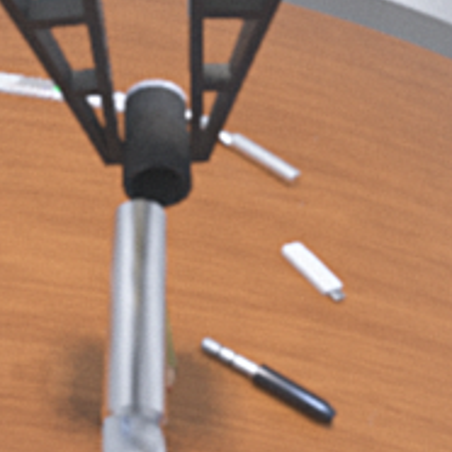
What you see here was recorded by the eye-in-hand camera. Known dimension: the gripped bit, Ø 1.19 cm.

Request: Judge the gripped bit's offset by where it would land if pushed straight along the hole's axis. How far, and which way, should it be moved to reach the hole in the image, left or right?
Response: 4.2 mm right
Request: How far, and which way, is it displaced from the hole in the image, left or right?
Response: 4.2 mm left
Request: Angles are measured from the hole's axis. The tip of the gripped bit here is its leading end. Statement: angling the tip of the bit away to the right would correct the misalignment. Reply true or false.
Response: false
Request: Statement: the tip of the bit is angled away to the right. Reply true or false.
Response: true
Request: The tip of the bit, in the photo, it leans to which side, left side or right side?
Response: right
